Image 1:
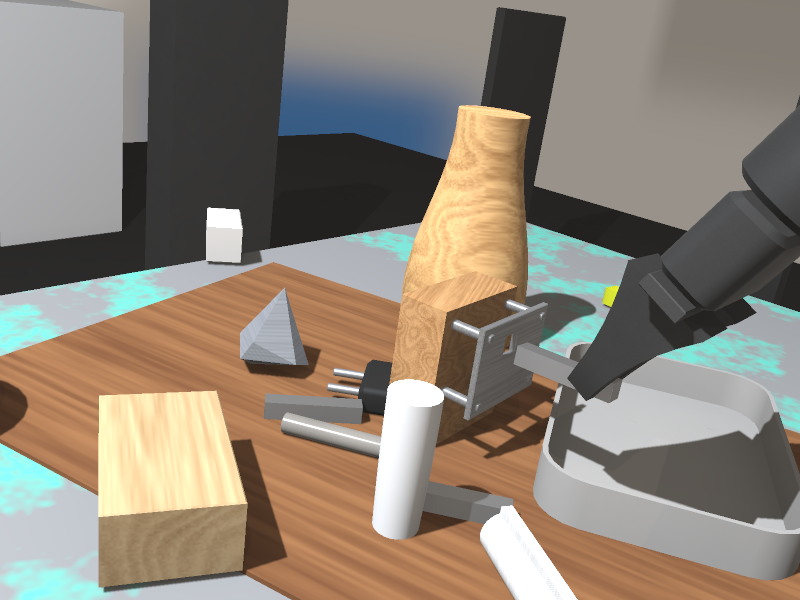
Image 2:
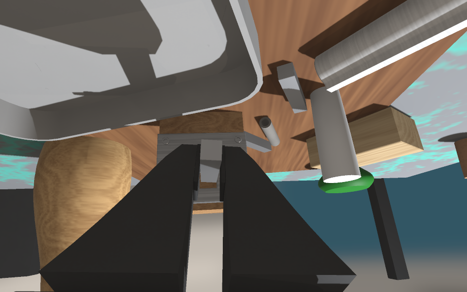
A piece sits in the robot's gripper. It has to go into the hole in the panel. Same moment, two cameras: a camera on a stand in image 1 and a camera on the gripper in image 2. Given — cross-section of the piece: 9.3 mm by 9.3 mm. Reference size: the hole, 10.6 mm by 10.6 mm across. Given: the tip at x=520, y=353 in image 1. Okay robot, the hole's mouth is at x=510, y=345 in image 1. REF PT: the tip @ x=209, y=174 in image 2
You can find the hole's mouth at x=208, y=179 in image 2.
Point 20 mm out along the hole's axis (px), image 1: x=547, y=360
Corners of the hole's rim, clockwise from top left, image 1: x=506, y=337, x=518, y=332, x=514, y=352, x=502, y=357
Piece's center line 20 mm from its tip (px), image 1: x=557, y=368
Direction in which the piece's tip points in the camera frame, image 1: [-0.77, -0.31, 0.56]
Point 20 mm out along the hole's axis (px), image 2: x=208, y=171
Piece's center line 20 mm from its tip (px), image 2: x=209, y=166
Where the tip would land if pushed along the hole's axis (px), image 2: x=208, y=177
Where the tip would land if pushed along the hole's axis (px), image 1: x=509, y=348

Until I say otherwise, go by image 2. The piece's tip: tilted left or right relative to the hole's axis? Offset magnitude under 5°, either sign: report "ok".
ok

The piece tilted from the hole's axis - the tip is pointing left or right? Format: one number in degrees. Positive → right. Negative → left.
0

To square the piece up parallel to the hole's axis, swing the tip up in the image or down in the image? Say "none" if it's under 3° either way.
none

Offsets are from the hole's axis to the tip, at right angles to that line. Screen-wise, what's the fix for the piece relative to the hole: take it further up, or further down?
Take it further down on the screen.

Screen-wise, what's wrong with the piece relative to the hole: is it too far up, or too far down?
It's too far up on the screen.

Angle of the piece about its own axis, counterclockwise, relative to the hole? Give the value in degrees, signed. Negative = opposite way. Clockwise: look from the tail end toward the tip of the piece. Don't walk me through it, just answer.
-5

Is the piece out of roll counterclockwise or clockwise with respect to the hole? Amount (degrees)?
5° clockwise

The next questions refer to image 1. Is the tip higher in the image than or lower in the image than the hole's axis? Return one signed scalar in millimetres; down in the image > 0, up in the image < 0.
1.7
